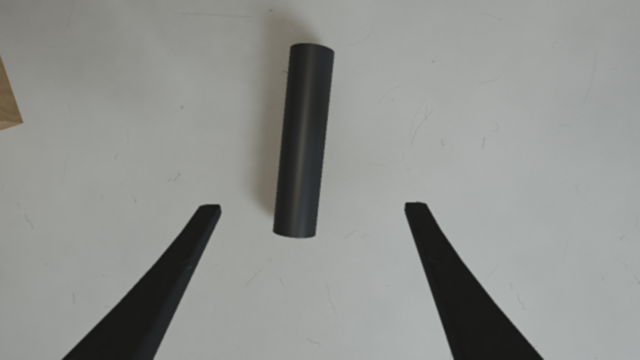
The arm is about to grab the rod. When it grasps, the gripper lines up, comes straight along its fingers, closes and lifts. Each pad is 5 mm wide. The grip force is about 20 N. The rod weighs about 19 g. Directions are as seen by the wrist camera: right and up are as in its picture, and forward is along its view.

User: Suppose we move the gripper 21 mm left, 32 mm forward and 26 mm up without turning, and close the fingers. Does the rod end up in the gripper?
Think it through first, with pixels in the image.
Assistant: Open fingertips: (193, 141) and (336, 139)
Their height above the table: 8 mm
Way in: clear.
The fingers overlap it by 13 mm from their tips.
Width at the pads: 18 mm
Once gripped, the pads press on it head-on.
Weight: about 19 g
Center of mass: (303, 143)
The pads can hold that.
Answer: Yes
